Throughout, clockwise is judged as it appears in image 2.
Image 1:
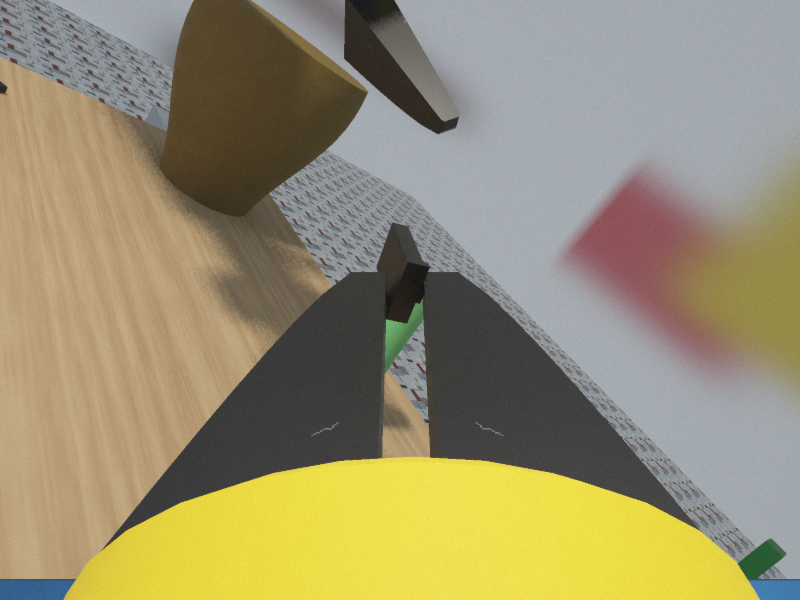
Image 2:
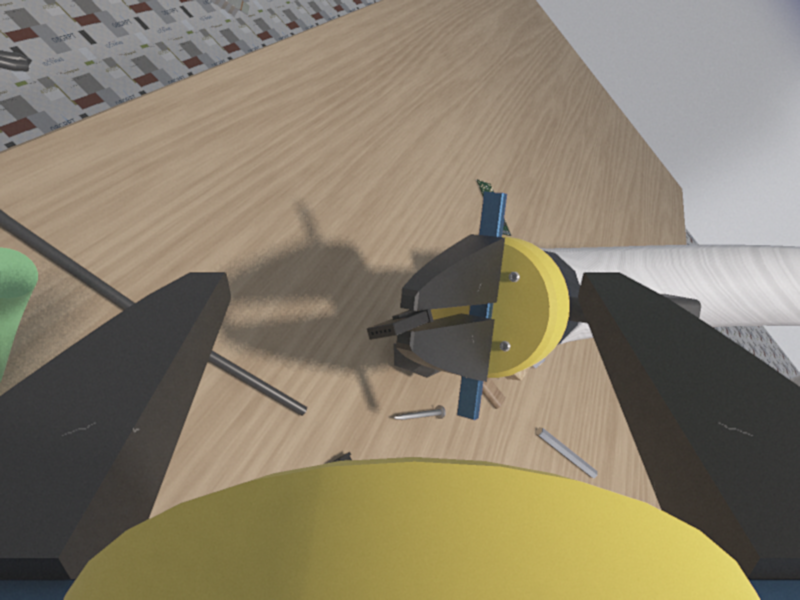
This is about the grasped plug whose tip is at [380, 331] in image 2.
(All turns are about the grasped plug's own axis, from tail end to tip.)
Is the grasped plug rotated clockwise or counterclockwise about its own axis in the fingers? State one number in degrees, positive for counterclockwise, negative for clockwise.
19
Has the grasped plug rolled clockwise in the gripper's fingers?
No
